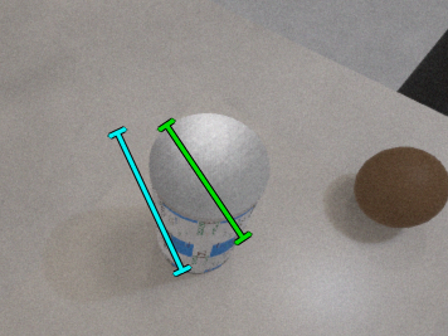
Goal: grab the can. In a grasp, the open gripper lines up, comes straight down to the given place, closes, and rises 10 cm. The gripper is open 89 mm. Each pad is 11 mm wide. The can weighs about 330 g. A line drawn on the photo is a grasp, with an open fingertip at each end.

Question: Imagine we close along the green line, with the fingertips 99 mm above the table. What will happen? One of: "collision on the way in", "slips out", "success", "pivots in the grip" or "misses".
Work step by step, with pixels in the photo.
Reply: Open fingertips: (166, 125) and (243, 238)
Way in: clear.
The fingers overlap it by 23 mm from their tips.
Width at the pads: 65 mm
Once gripped, the pads press on it head-on.
Weight: about 330 g
Center of mass: (201, 207), 0 mm horizontally from the middle of where it's gripped
The pads can hold that.
Answer: success
